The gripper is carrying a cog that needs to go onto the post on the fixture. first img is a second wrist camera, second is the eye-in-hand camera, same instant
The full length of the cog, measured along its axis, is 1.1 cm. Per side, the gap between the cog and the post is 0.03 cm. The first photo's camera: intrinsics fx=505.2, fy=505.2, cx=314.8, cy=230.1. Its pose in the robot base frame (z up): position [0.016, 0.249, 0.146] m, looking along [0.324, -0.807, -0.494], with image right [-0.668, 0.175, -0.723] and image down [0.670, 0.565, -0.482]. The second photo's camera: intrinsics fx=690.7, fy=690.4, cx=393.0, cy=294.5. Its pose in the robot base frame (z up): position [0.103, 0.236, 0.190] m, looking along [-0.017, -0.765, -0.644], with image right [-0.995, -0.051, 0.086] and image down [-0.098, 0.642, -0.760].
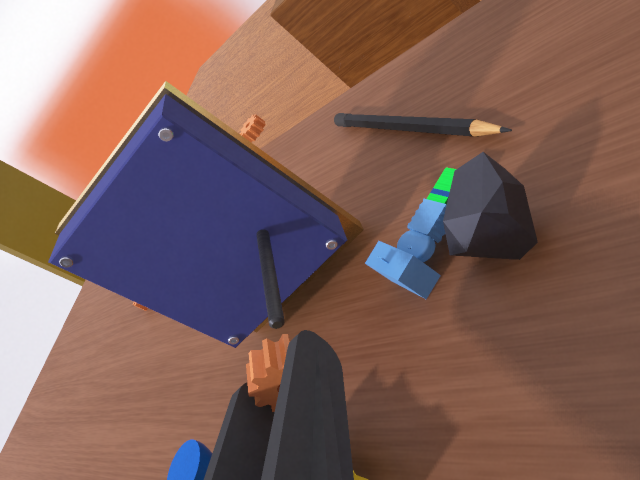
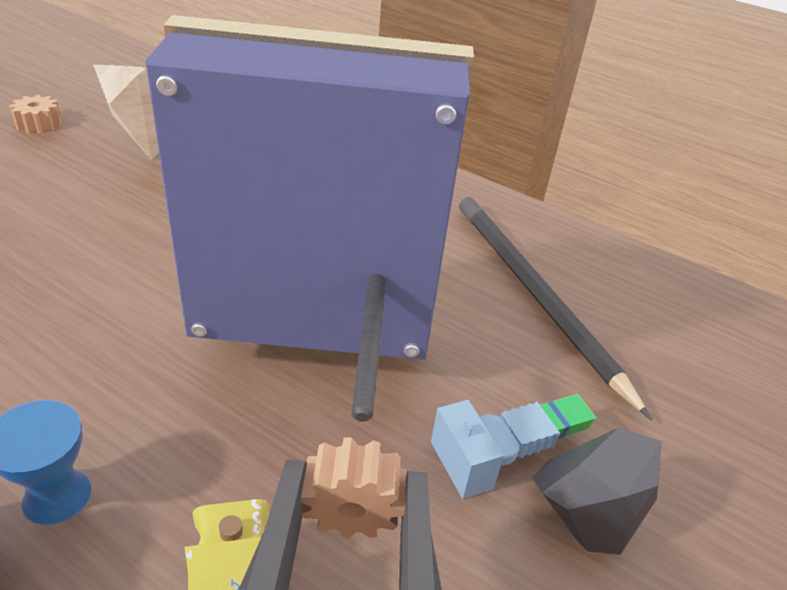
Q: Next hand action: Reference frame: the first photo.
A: It's lined up and straight, so slide it straight on.
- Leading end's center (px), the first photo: (282, 360)
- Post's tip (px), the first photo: (277, 325)
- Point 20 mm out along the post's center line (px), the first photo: (284, 370)
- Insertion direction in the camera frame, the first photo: [-0.17, -0.56, 0.81]
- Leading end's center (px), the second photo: (356, 469)
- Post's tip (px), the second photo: (361, 417)
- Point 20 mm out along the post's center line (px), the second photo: (354, 484)
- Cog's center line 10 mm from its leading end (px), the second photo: (352, 506)
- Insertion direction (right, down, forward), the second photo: [0.05, -0.64, 0.77]
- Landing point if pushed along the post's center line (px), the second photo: (361, 417)
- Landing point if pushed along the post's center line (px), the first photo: (277, 325)
